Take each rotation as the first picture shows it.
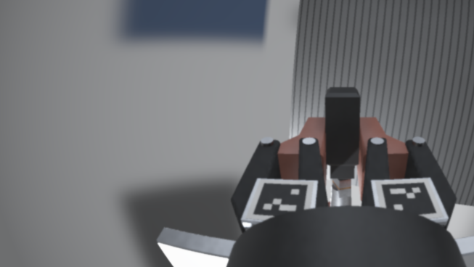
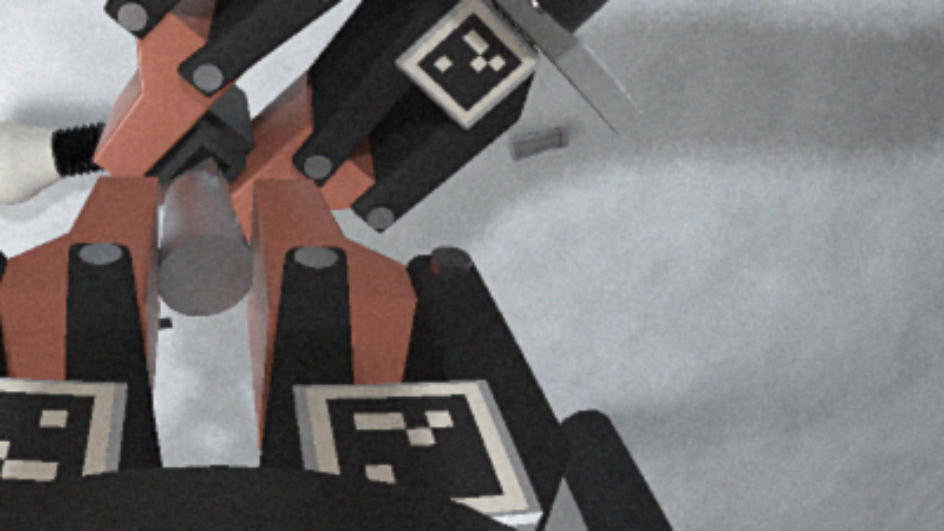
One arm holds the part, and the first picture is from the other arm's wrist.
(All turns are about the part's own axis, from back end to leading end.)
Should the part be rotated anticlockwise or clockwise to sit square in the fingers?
anticlockwise
